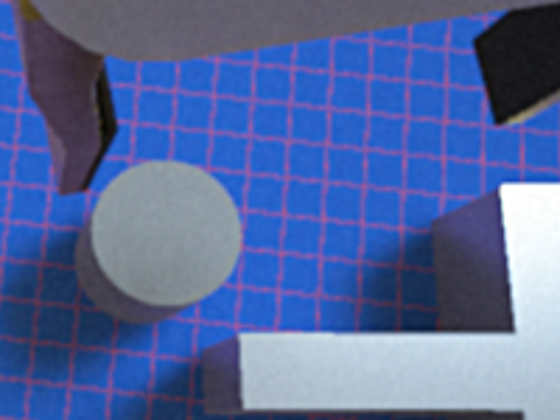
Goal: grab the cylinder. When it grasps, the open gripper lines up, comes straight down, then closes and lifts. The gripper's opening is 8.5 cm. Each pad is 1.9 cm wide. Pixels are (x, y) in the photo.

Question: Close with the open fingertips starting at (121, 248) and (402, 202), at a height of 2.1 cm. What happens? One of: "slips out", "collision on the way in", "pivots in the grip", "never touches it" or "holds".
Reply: collision on the way in
